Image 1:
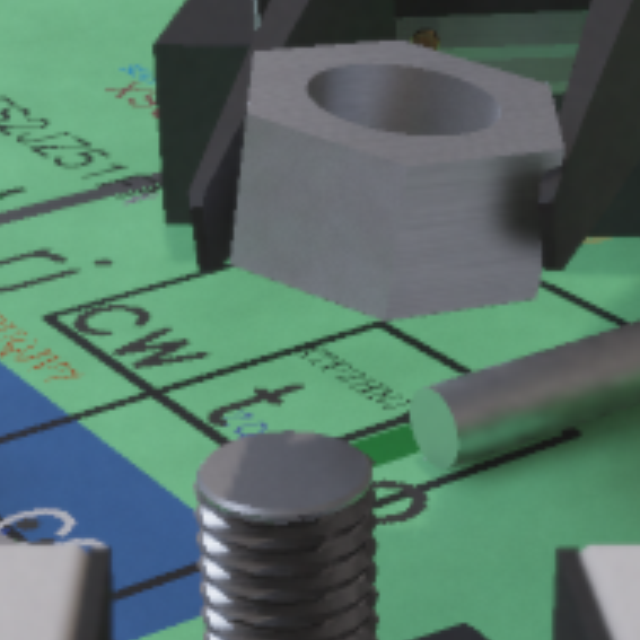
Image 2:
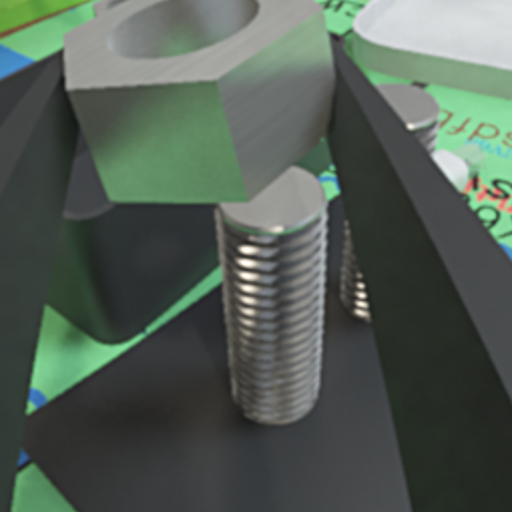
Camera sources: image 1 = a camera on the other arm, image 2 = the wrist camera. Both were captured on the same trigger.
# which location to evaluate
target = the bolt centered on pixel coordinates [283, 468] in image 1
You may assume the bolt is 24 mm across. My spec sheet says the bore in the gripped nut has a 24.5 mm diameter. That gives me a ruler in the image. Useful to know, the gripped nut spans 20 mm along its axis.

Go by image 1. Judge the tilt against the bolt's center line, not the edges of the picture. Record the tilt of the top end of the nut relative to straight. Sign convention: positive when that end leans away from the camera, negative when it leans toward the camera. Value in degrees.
-2°

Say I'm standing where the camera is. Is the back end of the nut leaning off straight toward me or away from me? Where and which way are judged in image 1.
Toward

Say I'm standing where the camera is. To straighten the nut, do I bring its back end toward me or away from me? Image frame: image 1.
Away

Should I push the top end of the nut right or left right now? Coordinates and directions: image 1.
Left

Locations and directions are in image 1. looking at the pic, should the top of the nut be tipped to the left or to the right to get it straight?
left

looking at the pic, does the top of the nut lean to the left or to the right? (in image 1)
right

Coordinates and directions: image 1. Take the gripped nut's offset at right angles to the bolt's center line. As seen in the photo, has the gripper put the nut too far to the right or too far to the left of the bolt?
It has put it too far to the right.

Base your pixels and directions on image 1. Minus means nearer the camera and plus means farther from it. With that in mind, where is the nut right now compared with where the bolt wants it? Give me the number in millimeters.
+11.6 mm

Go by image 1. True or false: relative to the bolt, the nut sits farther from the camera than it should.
True
